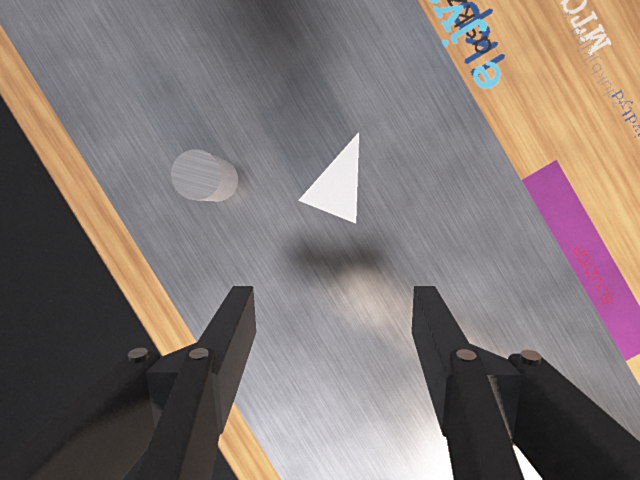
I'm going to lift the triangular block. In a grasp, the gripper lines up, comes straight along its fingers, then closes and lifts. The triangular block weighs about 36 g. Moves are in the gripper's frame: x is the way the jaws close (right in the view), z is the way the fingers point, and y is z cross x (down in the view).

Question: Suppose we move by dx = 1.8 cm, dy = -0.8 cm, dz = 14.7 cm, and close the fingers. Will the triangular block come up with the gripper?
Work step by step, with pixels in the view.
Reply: Open fingertips: [321, 190] and [406, 189]
Their height above the table: 2.3 cm
Way in: a finger hits the triangular block at [320, 209].
Answer: No.

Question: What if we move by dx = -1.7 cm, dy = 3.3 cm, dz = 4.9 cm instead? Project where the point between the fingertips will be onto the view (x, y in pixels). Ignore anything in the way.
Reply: [297, 325]

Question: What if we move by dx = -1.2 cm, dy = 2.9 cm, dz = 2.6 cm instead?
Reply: [306, 343]

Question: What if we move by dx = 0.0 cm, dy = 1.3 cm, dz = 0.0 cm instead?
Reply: [333, 342]

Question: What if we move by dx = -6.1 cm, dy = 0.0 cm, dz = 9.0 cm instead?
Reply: [219, 230]

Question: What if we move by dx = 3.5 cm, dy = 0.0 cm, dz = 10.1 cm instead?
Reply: [398, 223]

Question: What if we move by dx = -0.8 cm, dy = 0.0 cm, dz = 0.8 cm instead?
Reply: [311, 300]

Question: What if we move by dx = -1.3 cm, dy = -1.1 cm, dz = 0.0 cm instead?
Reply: [293, 280]

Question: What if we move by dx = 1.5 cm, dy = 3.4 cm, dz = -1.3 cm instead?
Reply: [378, 419]
